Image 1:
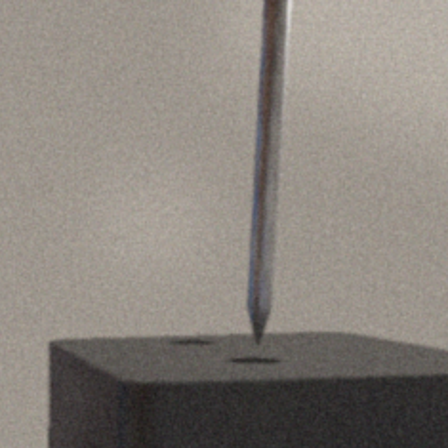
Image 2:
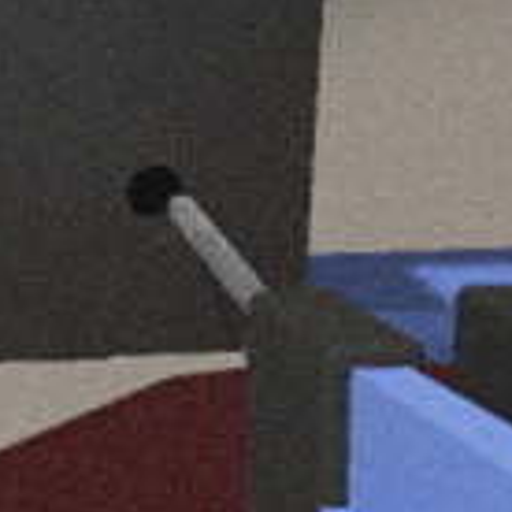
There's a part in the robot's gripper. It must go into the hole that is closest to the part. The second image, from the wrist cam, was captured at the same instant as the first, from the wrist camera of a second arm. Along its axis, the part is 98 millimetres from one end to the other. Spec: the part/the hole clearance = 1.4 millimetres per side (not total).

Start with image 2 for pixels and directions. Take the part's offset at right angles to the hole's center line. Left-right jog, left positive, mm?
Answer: 1.2 mm
